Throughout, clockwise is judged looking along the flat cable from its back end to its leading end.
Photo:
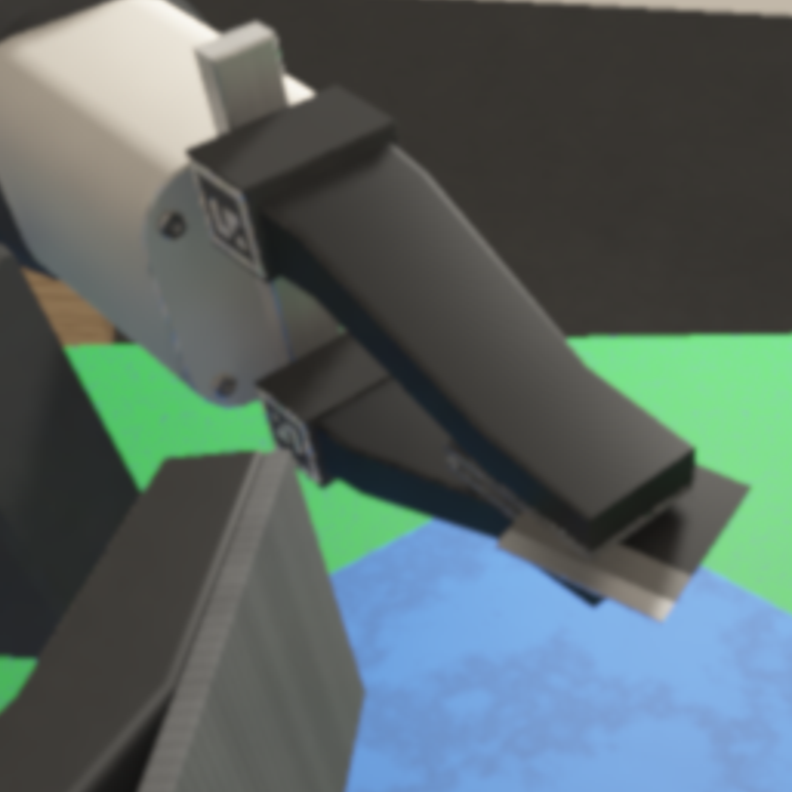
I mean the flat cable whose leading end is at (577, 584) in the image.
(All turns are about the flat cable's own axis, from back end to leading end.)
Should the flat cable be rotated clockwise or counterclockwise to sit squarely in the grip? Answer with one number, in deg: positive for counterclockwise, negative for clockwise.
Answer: -4.7
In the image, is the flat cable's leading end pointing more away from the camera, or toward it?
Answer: toward
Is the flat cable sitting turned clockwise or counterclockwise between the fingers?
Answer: counterclockwise
